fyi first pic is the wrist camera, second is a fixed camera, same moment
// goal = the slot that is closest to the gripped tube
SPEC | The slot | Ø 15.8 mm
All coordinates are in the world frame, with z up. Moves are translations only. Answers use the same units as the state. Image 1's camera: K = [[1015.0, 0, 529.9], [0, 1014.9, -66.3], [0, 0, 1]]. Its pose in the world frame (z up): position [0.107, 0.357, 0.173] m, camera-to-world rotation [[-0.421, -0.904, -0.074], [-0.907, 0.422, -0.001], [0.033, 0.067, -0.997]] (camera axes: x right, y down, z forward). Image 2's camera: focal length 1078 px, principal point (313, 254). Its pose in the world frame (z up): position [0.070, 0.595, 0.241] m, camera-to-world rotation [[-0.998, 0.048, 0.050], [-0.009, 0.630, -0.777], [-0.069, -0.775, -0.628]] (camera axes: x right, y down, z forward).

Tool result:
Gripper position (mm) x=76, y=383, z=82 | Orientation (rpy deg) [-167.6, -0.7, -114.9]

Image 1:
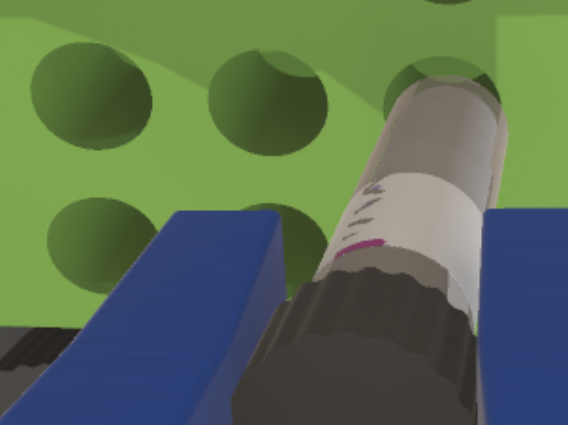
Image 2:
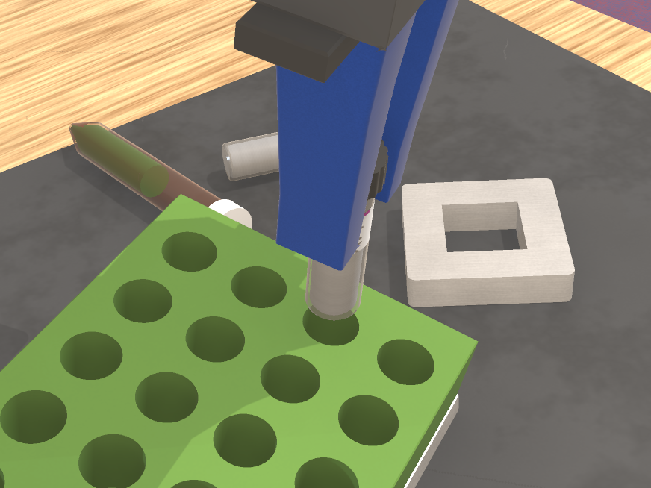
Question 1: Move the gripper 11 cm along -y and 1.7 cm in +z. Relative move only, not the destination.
x=0, y=-110, z=17

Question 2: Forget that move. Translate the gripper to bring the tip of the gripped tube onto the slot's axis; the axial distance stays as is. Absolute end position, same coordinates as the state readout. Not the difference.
x=75, y=385, z=82

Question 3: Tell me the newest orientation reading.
[-167.6, -0.7, -114.9]
